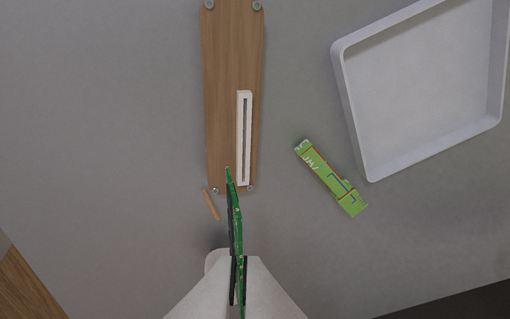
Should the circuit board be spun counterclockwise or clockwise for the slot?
Clockwise
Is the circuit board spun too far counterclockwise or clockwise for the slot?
Counterclockwise
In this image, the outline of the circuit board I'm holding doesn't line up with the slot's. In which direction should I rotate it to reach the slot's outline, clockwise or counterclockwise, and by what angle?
Clockwise, 2°.
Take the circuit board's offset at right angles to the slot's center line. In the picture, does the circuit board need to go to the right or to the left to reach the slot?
It needs to go to the right.
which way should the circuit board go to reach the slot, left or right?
right
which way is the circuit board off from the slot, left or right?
left
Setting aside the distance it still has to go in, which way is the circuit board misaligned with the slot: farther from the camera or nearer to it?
Farther
